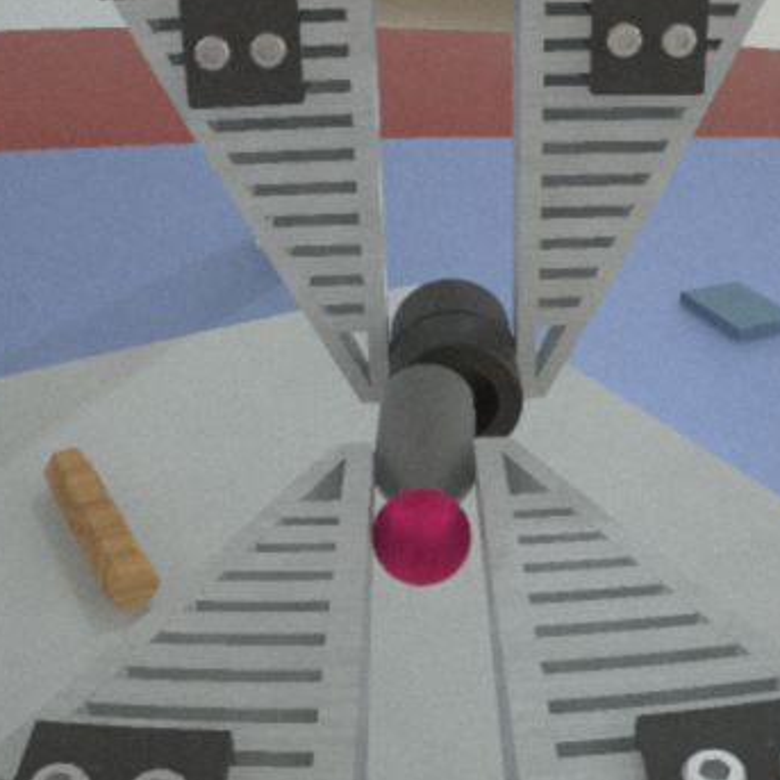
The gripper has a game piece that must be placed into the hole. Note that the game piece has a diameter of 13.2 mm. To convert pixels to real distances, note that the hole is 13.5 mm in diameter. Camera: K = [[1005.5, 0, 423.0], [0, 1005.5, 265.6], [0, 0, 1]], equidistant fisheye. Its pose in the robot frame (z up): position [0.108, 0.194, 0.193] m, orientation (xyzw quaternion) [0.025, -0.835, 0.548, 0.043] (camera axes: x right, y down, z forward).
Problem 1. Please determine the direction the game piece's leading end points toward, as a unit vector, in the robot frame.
[-0.03, -1.00, 0.04]
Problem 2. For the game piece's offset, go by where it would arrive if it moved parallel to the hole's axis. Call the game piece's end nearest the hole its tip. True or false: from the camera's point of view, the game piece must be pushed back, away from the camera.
True
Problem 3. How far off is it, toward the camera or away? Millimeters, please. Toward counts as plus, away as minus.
+6.9 mm
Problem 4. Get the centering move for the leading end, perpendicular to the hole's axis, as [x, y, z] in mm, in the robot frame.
[-5.2, 0.1, -6.2]
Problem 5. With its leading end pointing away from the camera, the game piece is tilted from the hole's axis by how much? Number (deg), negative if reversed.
-2.9
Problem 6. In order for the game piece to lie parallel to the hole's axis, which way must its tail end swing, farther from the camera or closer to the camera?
Closer
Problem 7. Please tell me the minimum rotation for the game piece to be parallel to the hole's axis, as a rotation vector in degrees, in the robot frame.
[3, 0, 1]
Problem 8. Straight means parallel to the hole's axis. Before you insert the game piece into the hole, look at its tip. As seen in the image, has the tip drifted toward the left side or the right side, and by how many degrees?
The right side, 1.9 degrees
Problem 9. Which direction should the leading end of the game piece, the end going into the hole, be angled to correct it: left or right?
left
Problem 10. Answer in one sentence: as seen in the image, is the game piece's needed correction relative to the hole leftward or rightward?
Its needed correction is rightward.
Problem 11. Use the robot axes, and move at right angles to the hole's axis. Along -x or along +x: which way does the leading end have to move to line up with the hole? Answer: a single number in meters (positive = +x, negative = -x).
-0.0052
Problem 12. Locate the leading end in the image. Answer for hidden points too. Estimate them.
(426,402)
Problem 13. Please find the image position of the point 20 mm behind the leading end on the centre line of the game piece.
(423,489)
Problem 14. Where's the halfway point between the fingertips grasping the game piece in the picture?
(424,459)
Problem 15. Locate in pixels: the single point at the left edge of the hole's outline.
(411,406)
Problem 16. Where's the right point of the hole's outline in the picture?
(499,402)
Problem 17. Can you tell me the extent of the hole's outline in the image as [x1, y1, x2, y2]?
[412, 366, 498, 441]
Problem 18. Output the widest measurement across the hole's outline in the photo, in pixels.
87
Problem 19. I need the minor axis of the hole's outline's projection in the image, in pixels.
75
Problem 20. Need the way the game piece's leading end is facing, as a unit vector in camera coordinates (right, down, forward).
[0.02, -0.43, 0.90]
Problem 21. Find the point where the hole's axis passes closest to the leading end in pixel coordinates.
(458,441)
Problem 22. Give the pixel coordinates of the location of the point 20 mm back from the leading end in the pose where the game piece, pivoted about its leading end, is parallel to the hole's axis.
(428,482)
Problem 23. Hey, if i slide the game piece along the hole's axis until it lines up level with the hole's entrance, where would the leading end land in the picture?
(426,366)
